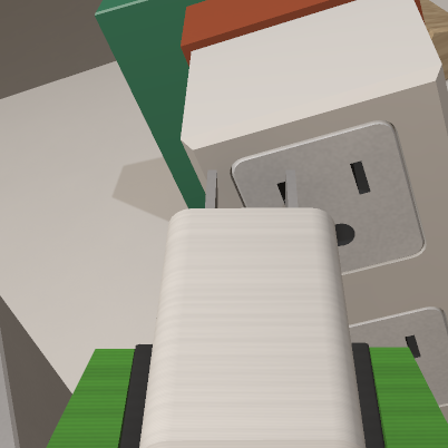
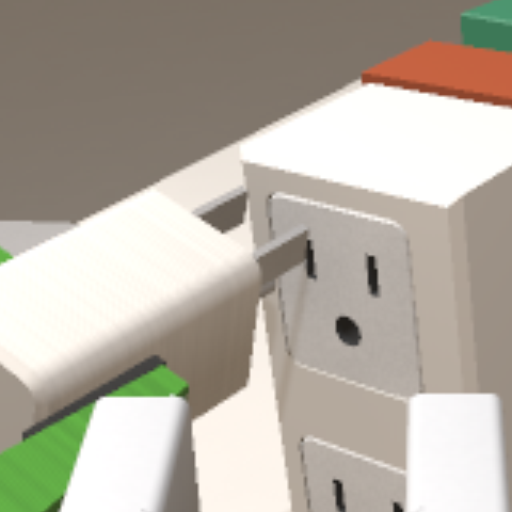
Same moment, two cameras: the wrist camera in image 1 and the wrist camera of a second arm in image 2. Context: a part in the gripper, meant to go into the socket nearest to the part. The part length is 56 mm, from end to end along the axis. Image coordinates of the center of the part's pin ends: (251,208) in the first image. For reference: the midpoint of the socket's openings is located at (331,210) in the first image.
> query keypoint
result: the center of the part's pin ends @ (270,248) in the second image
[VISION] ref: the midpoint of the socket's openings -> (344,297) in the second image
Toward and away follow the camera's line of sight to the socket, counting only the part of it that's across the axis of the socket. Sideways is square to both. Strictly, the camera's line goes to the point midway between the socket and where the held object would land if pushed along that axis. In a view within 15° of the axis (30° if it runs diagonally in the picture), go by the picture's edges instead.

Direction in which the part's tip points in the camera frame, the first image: [-0.01, -0.60, 0.80]
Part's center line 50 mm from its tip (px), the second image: (13,394)
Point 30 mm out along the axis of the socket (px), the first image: (351,341)
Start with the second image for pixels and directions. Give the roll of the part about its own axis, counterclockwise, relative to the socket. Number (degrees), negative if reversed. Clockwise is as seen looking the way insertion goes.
-18
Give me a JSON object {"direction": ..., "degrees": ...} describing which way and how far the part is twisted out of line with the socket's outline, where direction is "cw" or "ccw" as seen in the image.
{"direction": "cw", "degrees": 18}
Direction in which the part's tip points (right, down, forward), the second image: [0.62, -0.38, 0.69]
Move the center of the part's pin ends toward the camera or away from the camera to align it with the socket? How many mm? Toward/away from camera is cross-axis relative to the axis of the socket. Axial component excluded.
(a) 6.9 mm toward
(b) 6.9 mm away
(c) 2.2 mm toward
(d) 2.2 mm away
a
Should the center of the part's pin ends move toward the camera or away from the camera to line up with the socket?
Toward
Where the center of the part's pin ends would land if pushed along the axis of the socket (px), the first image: (251,201)
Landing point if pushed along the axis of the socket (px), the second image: (279,244)
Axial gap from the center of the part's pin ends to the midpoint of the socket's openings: 1.9 mm
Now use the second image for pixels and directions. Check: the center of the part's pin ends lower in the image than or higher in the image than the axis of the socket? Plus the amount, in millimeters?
Higher, 12.2 mm
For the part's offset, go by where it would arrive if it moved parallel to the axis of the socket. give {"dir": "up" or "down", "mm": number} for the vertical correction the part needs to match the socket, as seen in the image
{"dir": "down", "mm": 12.2}
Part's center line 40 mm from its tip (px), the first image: (252,403)
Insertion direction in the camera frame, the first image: [-0.01, -0.59, 0.81]
